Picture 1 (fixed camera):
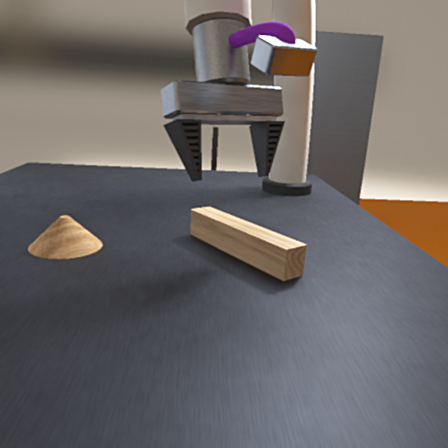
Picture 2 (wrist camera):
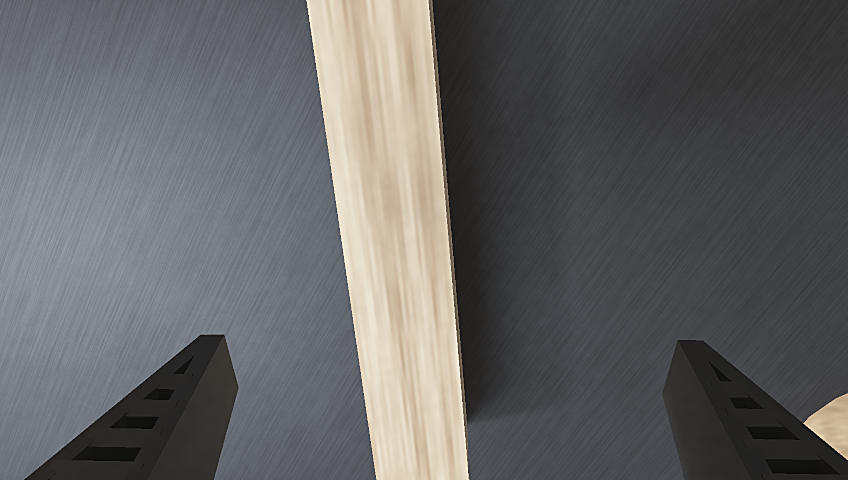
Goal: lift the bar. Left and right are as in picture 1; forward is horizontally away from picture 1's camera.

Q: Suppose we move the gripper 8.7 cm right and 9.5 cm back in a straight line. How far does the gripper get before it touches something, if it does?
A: All the way
